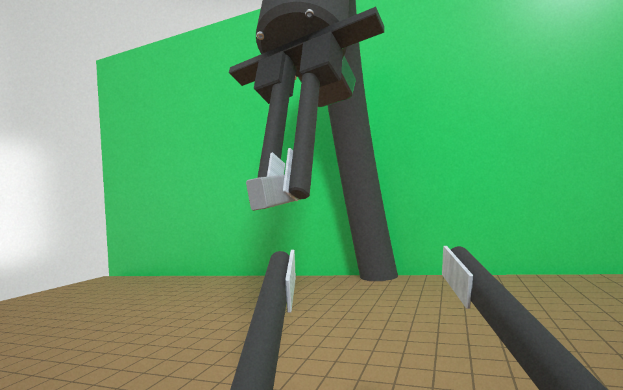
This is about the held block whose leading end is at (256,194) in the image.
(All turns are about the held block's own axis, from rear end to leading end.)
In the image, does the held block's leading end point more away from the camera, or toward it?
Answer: toward
